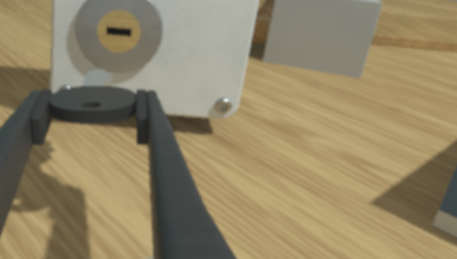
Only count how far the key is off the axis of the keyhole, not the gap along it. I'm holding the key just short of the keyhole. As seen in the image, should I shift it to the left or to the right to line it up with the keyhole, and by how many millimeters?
To the right, 3 mm
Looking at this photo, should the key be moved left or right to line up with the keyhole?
It should be moved right.
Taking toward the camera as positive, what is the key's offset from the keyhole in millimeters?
-7 mm
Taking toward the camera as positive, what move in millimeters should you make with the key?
7 mm
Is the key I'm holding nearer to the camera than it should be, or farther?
It's farther than it should be.
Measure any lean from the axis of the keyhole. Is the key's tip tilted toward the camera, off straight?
No.
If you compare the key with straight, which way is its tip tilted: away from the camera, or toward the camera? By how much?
Away from the camera, 5 degrees
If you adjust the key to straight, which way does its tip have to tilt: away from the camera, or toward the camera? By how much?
Toward the camera, 5 degrees
